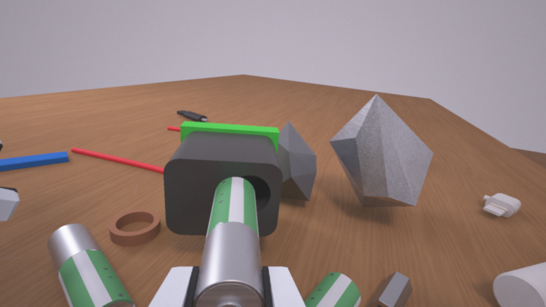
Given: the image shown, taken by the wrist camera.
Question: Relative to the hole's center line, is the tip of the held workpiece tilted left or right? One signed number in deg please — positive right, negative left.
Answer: -1
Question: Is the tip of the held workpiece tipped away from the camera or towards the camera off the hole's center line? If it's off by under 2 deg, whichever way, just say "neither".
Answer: neither
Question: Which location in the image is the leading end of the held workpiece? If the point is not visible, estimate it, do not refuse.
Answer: (235, 194)
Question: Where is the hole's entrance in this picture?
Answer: (249, 194)
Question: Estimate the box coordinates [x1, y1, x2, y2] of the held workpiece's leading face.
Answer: [215, 176, 254, 211]
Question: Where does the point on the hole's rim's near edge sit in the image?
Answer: (250, 175)
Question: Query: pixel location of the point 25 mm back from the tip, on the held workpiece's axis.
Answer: (233, 221)
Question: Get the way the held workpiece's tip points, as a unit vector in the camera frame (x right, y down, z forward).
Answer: [-0.11, -0.33, 0.94]
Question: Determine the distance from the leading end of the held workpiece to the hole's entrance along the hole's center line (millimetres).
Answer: 0
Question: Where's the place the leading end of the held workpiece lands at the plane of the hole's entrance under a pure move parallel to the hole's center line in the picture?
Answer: (235, 194)
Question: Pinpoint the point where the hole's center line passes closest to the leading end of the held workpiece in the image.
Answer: (249, 195)
